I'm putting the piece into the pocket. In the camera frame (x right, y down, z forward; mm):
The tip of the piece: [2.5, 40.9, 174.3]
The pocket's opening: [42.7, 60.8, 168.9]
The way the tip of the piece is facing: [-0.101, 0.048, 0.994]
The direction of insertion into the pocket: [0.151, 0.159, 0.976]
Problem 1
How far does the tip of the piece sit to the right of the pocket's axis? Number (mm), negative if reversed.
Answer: -40.1
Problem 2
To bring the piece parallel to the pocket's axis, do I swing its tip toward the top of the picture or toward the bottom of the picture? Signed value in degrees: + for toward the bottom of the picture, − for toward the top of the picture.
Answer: 6
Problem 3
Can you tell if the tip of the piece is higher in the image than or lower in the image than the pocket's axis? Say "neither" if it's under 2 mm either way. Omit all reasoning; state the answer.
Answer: higher
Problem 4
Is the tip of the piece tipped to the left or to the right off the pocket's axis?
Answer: left
